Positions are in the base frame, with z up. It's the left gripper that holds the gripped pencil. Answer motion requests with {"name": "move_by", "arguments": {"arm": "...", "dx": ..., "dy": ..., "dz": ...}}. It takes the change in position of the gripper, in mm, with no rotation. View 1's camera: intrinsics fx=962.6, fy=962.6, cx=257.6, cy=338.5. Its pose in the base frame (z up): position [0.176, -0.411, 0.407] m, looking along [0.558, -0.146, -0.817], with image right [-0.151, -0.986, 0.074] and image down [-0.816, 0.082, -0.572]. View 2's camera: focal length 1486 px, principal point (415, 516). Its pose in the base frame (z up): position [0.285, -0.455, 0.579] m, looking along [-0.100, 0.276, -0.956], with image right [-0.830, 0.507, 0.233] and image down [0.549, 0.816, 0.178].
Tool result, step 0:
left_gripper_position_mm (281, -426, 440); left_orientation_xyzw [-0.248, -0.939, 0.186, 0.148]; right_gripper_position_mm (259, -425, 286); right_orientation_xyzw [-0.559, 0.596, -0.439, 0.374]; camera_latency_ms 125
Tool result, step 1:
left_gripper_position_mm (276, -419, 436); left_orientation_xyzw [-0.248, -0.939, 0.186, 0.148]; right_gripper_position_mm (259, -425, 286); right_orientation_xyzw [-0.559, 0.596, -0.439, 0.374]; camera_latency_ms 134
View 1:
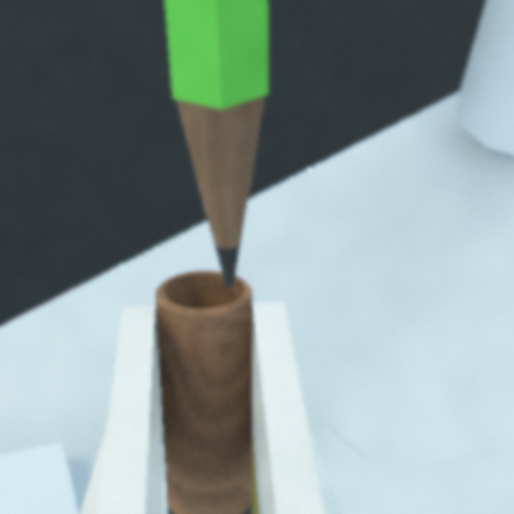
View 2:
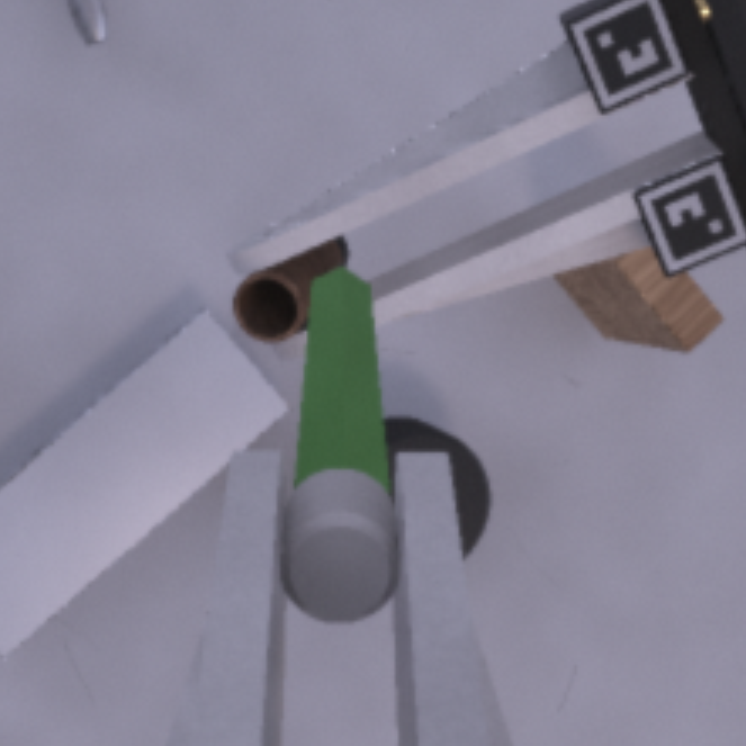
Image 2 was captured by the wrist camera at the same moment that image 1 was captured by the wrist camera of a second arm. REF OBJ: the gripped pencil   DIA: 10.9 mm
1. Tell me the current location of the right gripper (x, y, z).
(259, -425, 286)

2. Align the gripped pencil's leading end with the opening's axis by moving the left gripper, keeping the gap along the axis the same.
{"name": "move_by", "arguments": {"arm": "left", "dx": 17, "dy": 1, "dz": -8}}
